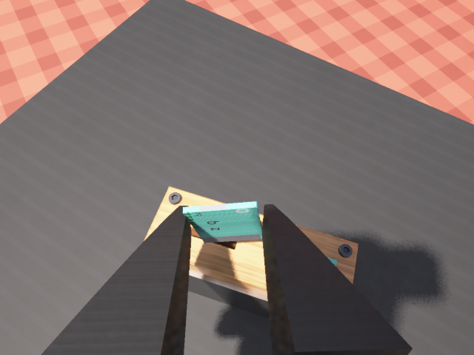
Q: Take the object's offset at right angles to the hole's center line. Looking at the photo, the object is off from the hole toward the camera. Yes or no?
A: Yes
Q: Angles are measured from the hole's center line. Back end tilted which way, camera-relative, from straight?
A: Away from the camera.
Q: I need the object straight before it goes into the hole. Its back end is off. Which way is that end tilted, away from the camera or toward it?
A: Away from the camera.
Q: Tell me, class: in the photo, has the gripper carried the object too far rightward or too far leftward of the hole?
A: It has carried it too far rightward.
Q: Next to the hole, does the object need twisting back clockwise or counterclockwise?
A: clockwise
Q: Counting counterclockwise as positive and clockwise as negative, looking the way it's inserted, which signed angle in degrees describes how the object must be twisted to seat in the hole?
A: -19°
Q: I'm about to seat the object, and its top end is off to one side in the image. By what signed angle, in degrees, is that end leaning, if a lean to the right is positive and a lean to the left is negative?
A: -9°
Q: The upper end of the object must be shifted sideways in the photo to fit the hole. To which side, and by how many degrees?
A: Right, 9°
